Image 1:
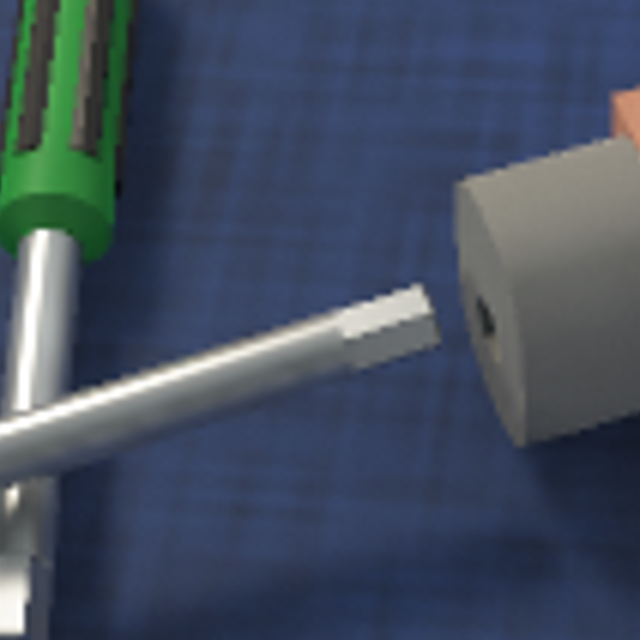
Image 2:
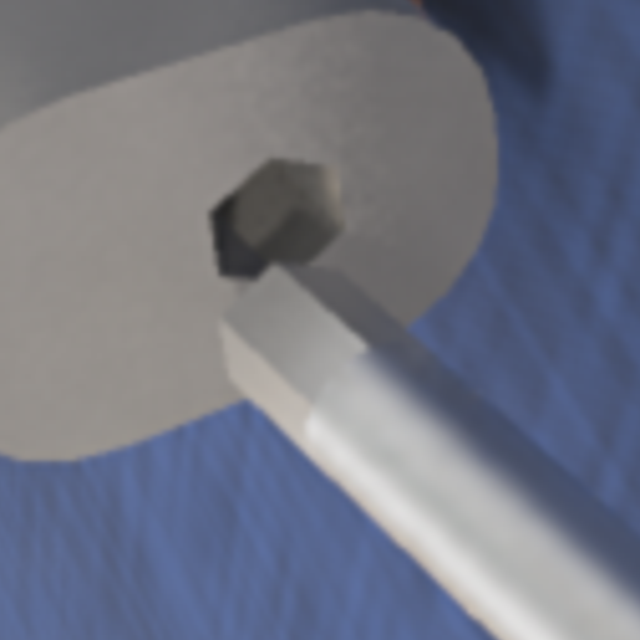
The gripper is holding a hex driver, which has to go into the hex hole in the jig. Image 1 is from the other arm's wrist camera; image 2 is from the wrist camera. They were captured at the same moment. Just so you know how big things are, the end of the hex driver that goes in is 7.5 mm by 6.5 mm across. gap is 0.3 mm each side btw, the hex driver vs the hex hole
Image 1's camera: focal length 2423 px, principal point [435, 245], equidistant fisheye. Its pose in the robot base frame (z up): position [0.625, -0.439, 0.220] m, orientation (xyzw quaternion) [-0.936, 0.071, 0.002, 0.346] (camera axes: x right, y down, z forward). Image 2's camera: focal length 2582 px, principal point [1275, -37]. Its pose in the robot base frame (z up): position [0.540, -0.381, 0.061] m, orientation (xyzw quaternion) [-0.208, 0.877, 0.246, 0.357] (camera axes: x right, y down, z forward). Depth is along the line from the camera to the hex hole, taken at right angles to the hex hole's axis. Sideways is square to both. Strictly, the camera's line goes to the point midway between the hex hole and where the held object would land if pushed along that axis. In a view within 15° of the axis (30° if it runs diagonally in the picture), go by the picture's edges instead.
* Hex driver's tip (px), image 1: [432, 315]
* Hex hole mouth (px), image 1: [489, 330]
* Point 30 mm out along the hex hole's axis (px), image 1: [219, 409]
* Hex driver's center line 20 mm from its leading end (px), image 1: [253, 373]
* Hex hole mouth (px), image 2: [278, 221]
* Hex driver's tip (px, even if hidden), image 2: [279, 318]
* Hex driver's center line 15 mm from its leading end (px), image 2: [430, 458]
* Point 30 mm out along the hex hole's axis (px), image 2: [561, 510]
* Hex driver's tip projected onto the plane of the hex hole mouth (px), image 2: [233, 269]
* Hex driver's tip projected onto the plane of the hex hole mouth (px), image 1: [482, 301]

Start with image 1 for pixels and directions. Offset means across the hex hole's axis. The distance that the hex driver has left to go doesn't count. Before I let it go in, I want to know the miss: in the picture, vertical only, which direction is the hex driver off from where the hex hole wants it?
Up

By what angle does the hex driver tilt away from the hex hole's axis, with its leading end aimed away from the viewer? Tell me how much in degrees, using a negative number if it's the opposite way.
-2.6

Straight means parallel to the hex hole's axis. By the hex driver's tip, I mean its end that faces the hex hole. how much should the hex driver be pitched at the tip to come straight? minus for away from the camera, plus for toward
-2.6°

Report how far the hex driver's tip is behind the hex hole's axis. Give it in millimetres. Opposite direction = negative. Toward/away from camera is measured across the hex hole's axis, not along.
-1.0

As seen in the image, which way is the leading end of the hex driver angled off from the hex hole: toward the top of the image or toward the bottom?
top

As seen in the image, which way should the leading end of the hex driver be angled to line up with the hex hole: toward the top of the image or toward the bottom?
bottom

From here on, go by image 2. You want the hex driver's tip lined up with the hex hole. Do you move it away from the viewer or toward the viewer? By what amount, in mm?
Toward, 0.5 mm
